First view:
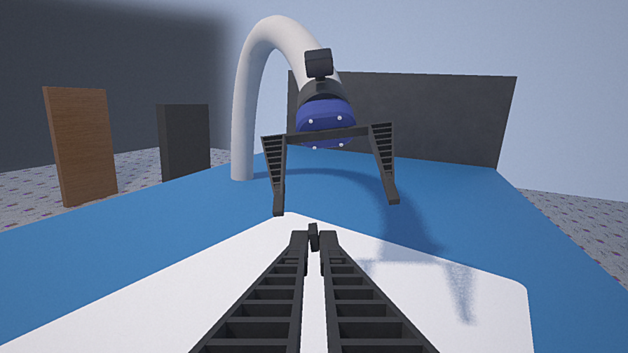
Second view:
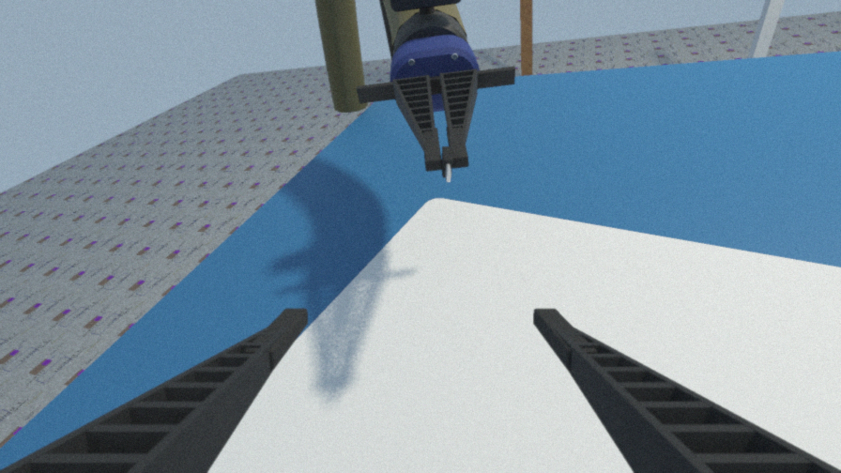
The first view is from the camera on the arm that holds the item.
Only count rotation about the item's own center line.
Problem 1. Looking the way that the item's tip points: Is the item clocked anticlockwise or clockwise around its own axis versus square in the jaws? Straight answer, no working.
Anticlockwise

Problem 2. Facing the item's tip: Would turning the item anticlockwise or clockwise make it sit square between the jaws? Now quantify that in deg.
Anticlockwise, 8°

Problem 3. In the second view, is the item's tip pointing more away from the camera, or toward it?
Toward

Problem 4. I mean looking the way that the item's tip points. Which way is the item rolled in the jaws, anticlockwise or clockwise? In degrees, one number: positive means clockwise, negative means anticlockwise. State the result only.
-8

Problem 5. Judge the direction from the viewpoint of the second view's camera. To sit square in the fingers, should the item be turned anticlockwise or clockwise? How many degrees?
Anticlockwise, 8°
